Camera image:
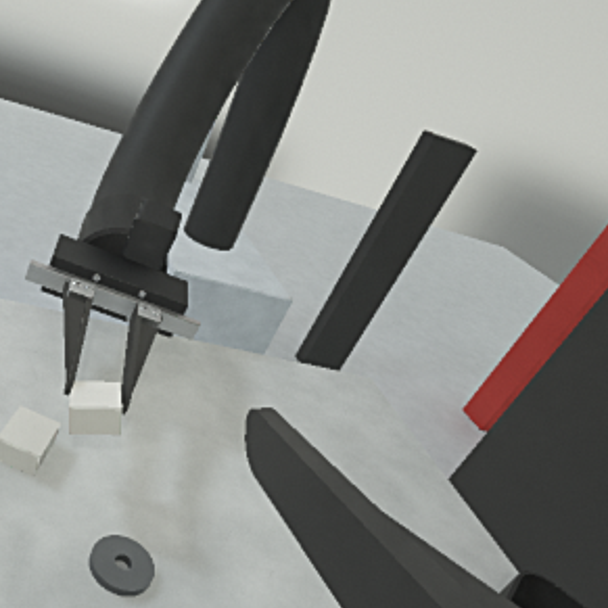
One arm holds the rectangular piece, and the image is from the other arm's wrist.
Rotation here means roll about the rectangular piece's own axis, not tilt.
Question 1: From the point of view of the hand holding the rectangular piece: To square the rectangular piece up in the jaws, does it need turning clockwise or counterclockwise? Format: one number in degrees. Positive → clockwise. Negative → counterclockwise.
-18.9
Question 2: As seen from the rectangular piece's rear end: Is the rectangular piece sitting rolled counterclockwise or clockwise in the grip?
clockwise
